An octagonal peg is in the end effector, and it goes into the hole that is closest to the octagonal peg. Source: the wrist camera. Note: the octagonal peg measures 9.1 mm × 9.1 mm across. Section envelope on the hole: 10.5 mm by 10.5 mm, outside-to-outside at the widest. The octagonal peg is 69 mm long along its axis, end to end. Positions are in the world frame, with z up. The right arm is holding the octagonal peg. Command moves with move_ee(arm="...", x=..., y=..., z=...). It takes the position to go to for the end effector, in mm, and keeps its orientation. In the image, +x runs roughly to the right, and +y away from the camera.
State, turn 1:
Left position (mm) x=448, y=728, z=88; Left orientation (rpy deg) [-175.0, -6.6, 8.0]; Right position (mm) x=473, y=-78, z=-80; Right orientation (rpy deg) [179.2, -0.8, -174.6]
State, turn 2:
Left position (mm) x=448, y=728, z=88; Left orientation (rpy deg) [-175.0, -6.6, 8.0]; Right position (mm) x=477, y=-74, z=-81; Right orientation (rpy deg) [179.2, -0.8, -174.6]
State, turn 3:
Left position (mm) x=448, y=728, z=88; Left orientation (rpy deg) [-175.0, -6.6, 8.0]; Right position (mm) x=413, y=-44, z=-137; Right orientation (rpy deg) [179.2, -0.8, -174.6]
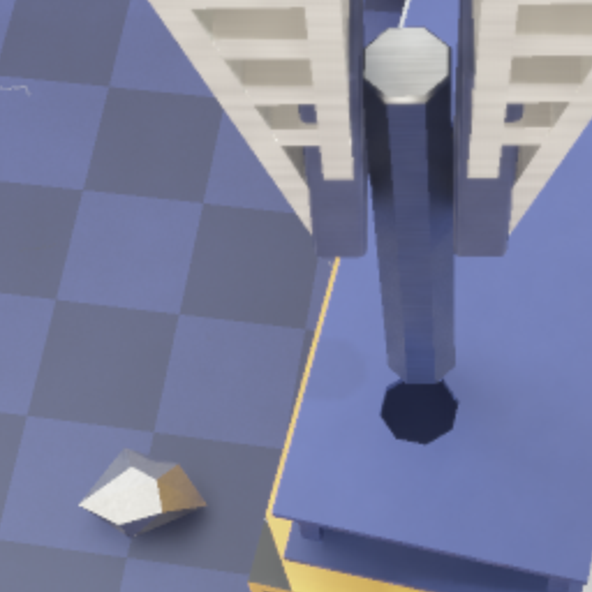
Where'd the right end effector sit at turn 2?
x=477, y=-74, z=-81
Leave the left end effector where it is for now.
move_ee(arm="left", x=448, y=728, z=88)
